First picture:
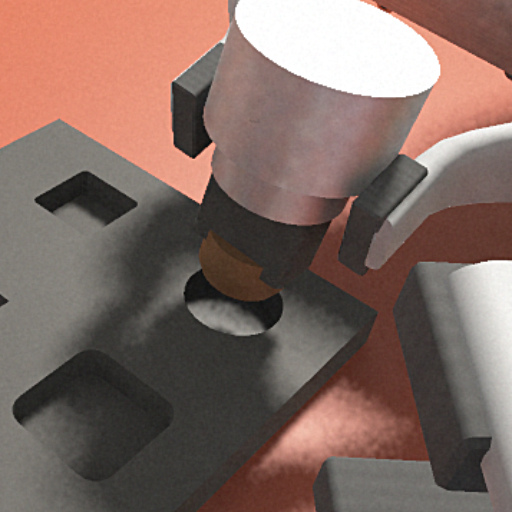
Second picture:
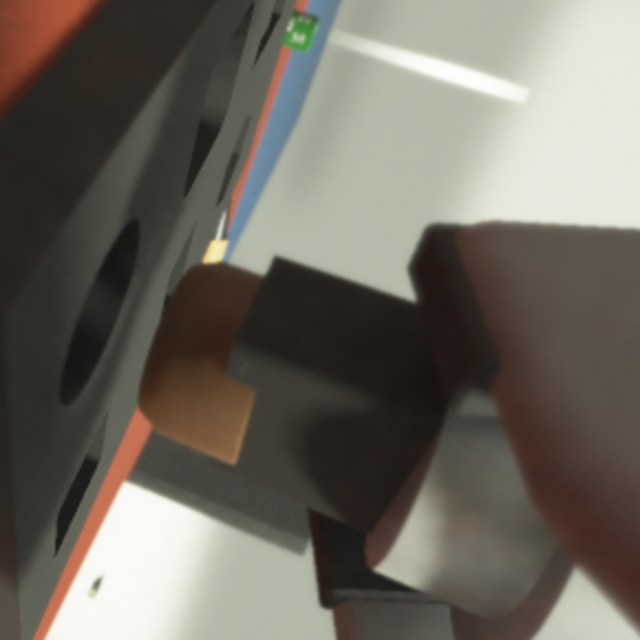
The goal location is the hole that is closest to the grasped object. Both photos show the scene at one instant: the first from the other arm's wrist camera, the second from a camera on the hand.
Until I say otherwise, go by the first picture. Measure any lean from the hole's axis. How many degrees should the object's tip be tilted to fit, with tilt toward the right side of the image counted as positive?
7°
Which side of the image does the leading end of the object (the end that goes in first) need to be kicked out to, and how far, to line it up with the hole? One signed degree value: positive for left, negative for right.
-7°
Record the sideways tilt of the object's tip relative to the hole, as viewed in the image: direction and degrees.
Left, 7°
